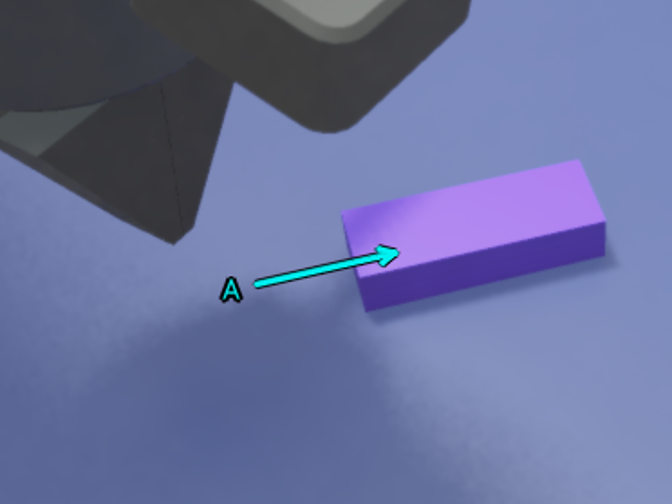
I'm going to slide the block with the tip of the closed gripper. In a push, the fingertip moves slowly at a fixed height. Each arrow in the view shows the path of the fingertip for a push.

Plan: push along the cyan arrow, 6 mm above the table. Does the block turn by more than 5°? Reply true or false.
false
